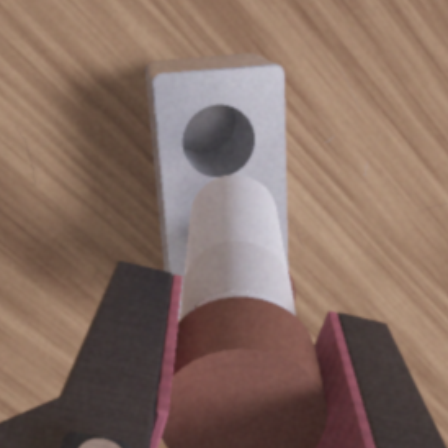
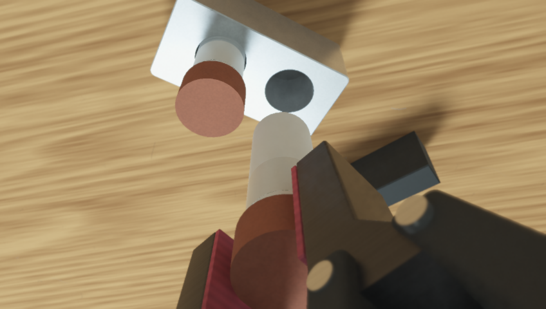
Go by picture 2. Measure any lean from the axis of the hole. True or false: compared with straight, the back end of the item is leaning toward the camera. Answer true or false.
true
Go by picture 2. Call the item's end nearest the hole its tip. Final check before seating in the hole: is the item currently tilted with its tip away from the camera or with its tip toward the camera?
It is tilted with its tip 11.1° away from the camera.
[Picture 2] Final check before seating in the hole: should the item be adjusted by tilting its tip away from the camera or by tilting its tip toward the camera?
It should be adjusted by tilting its tip 11.1° toward the camera.
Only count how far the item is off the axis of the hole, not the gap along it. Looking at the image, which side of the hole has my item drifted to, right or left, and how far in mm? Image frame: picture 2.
Left, 4 mm
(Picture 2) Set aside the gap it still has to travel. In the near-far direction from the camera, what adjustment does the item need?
Move it farther from the camera.
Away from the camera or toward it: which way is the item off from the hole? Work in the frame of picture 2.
toward
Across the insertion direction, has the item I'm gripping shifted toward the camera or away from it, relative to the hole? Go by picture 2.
It has shifted toward the camera.
